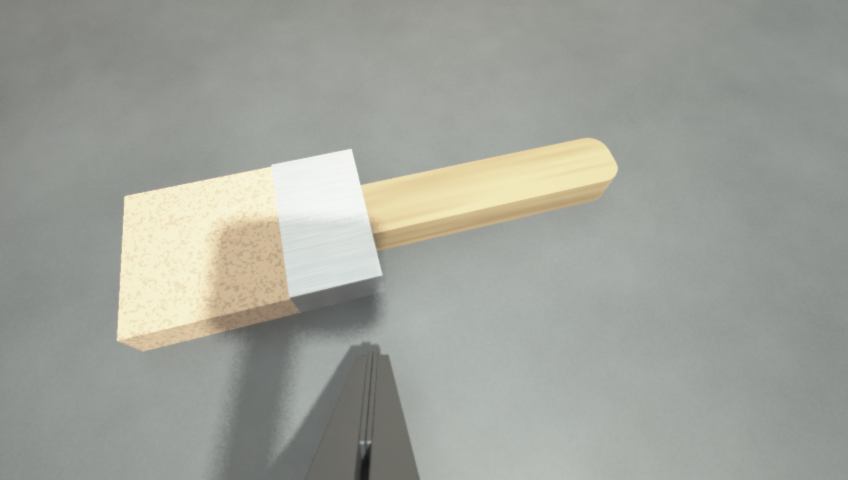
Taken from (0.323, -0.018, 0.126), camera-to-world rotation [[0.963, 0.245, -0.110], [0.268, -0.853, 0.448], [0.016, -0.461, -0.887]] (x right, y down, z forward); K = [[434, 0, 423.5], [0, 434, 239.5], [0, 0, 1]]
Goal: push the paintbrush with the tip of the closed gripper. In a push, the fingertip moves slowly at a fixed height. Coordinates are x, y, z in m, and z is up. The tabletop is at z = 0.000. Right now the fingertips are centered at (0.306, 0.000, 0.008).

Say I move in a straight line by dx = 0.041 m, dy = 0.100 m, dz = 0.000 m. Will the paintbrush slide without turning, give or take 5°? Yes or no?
No

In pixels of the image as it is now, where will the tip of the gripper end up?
(573, 127)

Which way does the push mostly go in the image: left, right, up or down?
up

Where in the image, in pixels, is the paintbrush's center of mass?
(345, 223)

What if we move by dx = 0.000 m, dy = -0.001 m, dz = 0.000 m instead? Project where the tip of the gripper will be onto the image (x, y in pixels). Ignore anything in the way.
(373, 375)

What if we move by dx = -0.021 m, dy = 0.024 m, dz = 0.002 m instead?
(331, 268)

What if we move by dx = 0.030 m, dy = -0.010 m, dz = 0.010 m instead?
(484, 444)
